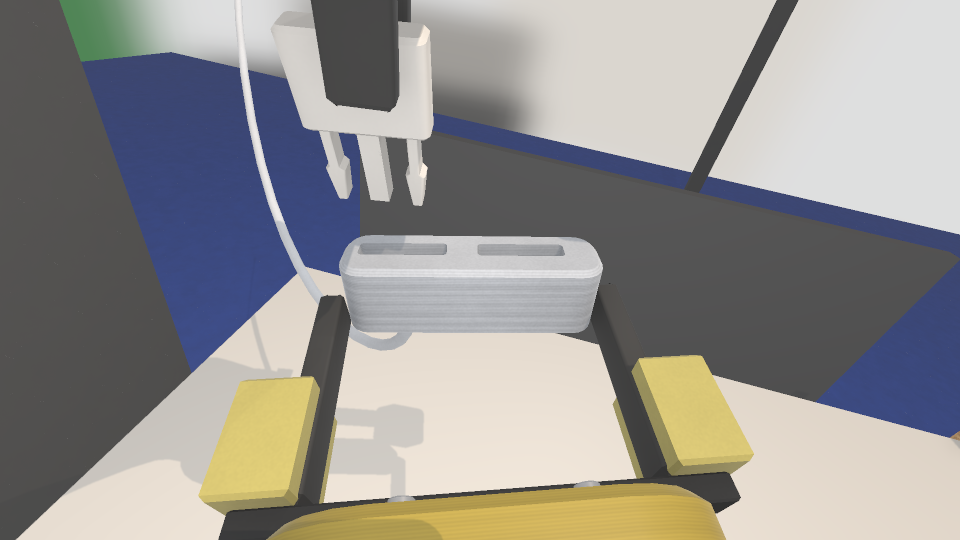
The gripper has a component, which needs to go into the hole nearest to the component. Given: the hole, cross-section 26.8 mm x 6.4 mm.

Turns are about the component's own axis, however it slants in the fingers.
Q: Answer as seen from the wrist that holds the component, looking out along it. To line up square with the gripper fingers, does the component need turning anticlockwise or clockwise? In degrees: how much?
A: anticlockwise, 3 degrees
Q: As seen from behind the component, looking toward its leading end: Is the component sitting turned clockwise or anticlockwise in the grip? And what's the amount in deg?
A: clockwise, 3 degrees
